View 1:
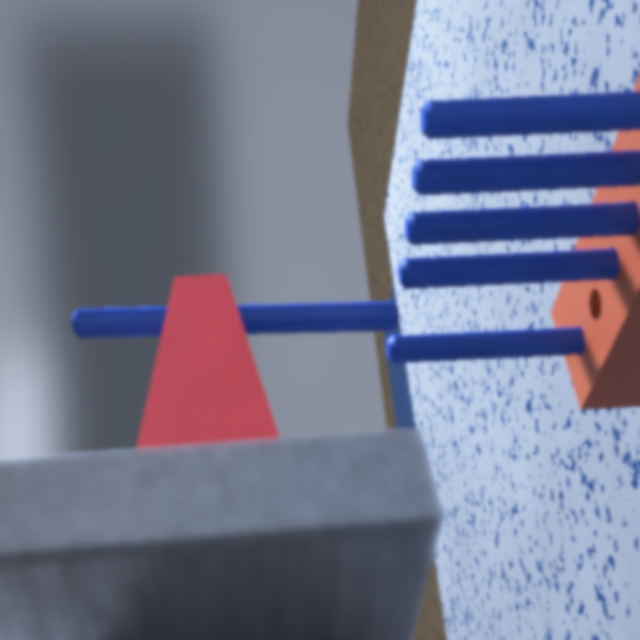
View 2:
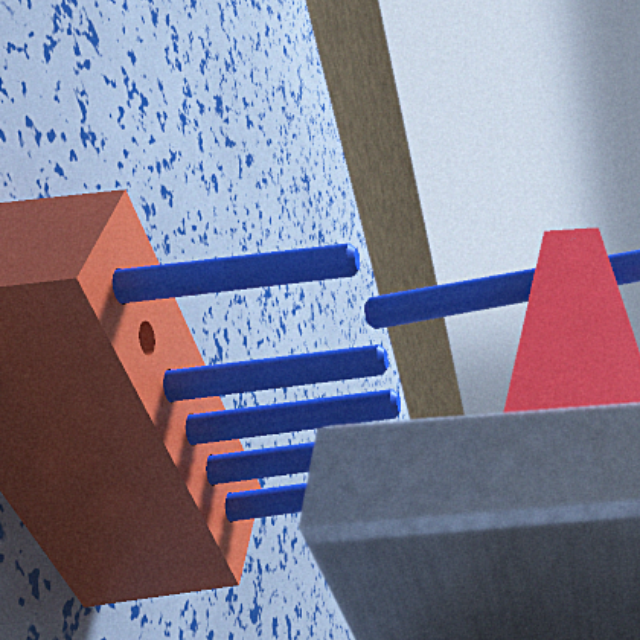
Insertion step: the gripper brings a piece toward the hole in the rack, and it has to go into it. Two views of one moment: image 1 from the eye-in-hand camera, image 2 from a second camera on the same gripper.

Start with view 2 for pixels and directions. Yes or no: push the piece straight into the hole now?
No. Swing the piece's rear end 3° toward the bottom of the picture, pivoting on its tip. Then slide it straight in.
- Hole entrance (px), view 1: [595, 304]
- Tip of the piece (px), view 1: [398, 316]
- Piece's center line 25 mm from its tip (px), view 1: [238, 319]
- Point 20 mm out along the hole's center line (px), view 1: [467, 310]
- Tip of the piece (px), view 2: [366, 314]
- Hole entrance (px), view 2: [147, 338]
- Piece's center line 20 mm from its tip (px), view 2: [504, 289]
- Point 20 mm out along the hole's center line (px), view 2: [290, 321]
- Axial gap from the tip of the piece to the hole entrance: 3.09 cm
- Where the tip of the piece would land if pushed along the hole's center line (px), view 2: [146, 340]
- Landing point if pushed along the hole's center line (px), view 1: [596, 306]
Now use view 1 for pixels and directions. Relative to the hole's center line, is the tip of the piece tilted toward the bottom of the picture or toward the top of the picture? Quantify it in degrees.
1° down
